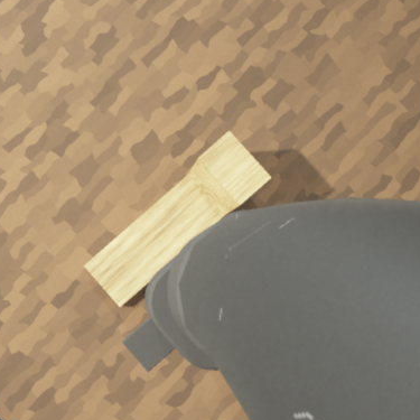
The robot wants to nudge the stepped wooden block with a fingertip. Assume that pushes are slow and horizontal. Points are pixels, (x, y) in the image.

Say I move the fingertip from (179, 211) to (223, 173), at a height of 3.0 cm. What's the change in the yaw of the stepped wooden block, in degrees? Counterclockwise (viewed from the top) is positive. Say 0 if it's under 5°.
0
